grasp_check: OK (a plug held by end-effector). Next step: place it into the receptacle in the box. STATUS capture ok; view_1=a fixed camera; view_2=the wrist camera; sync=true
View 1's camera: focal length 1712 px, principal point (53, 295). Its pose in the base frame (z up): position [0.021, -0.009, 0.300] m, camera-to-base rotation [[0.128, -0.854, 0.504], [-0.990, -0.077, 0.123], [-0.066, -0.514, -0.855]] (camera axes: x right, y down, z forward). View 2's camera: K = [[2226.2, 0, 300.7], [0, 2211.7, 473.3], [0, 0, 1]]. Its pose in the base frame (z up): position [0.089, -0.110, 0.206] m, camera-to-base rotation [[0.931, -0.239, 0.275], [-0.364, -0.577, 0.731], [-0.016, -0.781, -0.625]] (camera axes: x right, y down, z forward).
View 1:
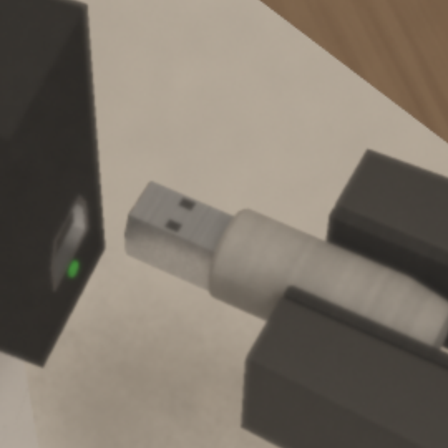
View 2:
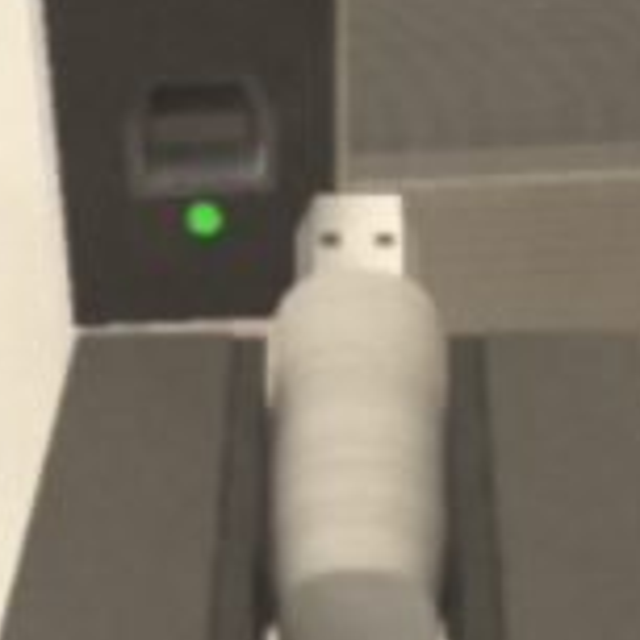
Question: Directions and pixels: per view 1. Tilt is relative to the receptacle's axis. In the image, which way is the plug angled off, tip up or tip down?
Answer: Tip up

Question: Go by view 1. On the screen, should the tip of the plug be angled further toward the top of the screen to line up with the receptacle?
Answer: No

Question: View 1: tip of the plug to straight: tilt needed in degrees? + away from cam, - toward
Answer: -2°

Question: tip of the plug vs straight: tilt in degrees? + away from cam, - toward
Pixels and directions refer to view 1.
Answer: +2°

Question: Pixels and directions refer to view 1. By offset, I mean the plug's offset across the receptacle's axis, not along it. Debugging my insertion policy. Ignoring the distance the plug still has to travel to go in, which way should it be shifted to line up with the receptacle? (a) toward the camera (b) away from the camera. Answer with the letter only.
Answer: a

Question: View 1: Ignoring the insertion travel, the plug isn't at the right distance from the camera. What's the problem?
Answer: It's too far from the camera.
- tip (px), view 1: (139, 213)
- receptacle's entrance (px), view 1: (68, 239)
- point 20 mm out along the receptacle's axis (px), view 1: (226, 294)
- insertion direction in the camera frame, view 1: [-0.91, -0.33, 0.27]
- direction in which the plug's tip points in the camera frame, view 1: [-0.87, -0.40, 0.31]
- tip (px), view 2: (357, 239)
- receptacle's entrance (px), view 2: (200, 134)
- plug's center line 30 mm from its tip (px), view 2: (357, 524)
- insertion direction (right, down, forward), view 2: [-0.07, -0.62, 0.78]
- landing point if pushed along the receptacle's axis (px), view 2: (351, 204)
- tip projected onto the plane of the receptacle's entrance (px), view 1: (105, 202)

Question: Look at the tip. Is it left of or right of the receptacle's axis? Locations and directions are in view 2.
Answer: right

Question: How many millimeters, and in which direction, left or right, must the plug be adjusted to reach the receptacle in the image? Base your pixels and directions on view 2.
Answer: 9.7 mm, left
